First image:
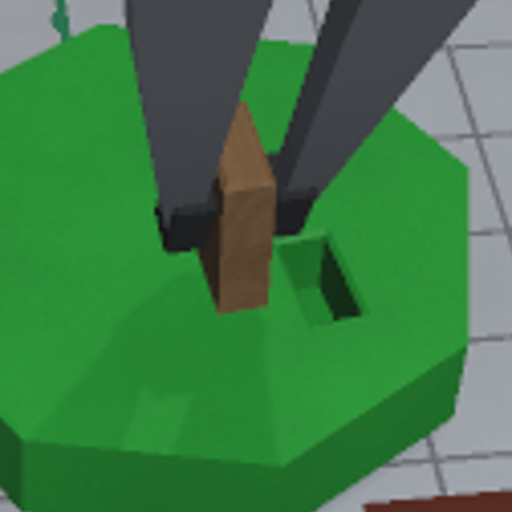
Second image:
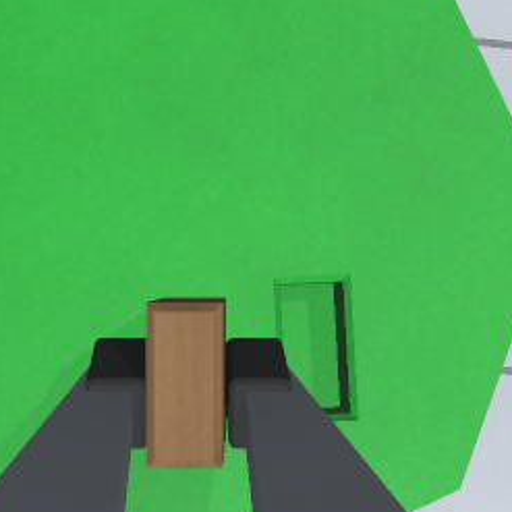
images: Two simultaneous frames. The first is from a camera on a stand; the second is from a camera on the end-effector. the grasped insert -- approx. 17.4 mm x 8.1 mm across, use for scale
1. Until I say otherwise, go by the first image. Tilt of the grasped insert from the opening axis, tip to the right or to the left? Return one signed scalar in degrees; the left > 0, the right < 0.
-1

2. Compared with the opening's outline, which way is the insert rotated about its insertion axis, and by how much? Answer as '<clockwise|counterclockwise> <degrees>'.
clockwise 3

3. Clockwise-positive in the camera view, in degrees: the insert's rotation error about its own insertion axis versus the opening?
3°

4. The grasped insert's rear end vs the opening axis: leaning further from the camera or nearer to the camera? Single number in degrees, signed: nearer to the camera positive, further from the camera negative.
2

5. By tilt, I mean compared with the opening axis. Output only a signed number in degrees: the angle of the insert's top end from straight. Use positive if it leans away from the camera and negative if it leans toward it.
-2

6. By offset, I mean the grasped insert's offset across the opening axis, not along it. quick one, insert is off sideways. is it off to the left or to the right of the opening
to the left

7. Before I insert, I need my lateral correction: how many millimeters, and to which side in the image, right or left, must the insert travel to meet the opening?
14.5 mm, right

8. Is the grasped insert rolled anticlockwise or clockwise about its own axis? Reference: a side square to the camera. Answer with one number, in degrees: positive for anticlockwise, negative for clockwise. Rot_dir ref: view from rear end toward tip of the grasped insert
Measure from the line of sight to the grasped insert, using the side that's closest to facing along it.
17

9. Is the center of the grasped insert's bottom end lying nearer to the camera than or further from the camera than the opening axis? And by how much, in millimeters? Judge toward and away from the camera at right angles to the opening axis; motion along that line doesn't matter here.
7.4 mm nearer

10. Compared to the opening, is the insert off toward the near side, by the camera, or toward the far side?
Toward the near side, 7.4 mm.
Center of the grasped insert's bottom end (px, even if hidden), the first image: [228, 272]
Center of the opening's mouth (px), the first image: [319, 276]
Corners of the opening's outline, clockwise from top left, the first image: [276, 241], [325, 232], [362, 311], [312, 321]
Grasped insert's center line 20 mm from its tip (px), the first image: [232, 188]
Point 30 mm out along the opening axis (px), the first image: [335, 144]
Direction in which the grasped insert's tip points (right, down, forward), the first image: [-0.02, 0.67, 0.74]
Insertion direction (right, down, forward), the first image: [-0.04, 0.70, 0.72]
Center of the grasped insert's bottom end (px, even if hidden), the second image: [194, 365]
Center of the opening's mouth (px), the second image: [315, 348]
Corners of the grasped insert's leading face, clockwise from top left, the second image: [171, 305], [218, 305], [218, 425], [171, 425]
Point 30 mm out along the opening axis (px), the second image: [341, 355]
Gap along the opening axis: 6.7 mm
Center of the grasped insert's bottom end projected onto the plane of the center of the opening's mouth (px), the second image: [195, 363]
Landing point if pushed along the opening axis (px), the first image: [226, 300]
